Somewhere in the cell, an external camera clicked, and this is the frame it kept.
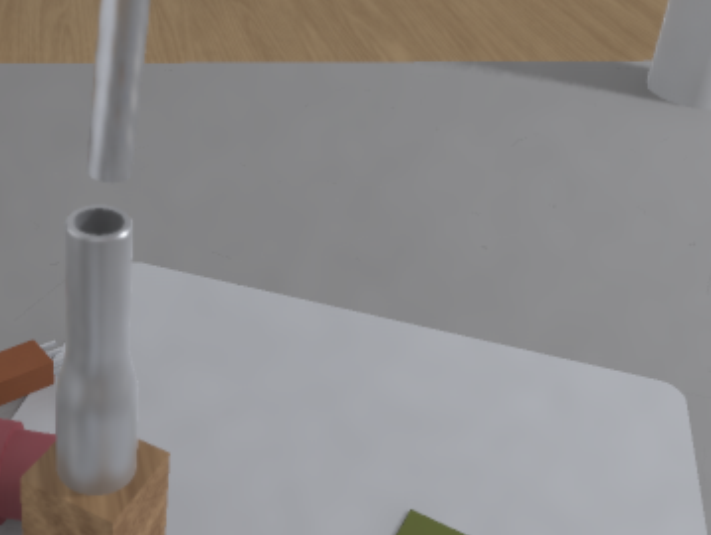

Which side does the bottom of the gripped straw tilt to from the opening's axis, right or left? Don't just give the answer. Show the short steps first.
Bottom at [109, 170]
30 mm back along its center line: [122, 33]
If it were straight, that would be at [111, 30]
The difference has a component of 10.6 px right
At about 5.36 px/mm, that's 10.6 / 5.36 = 2.0 mm
Its tail end leans asin(2.0 / 30) = 4° that way, so its bottom points left
Answer: left

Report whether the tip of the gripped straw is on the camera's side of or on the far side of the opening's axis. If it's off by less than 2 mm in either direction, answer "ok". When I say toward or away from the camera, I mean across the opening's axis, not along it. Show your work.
Bottom at [109, 170], opening at [99, 221]
Gap along the axis ≈ 9.5 mm
Pushed straight in, it lands at [108, 210]
Its miss has a component of 10.7 px away from the camera
Scale that way ≈ 2.56 px/mm
Offset = 10.7 / 2.56 = 4.2 mm
Answer: far side

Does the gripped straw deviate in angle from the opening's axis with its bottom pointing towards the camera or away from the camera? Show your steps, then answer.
If it were straight, the gripped straw would be seen about 61° from end-on
It's seen about 59° from end-on
Its tail end leans 61 - 59 = 2° towards the camera, so its bottom points away from the camera
Answer: away
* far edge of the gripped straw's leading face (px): [109, 159]
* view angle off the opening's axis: 58 degrees
